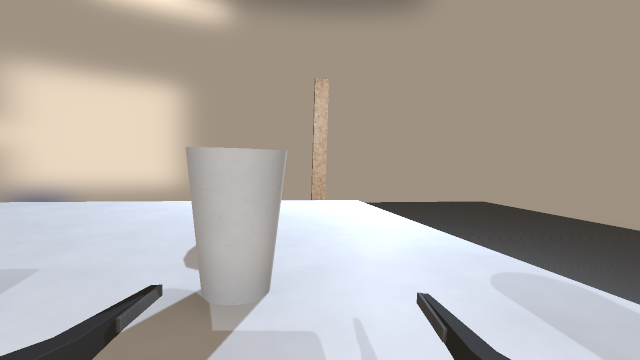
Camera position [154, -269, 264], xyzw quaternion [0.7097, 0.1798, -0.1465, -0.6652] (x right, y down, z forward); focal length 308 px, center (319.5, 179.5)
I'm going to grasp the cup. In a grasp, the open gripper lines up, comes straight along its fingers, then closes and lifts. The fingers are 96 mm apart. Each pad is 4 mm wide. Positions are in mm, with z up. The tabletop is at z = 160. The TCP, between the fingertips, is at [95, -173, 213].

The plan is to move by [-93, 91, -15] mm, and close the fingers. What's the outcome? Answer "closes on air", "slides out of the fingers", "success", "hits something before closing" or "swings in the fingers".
success

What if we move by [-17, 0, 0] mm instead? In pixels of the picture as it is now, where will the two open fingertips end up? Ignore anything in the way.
[135, 280] and [373, 287]

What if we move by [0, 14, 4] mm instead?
[194, 266] and [423, 273]

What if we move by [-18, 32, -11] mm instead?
[196, 280] and [388, 286]

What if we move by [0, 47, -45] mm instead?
[244, 340] and [427, 345]

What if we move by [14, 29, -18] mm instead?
[243, 312] and [458, 319]

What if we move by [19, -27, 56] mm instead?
[115, 132] and [486, 144]

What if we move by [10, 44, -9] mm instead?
[256, 278] and [451, 285]

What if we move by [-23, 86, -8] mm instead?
[258, 246] and [402, 250]
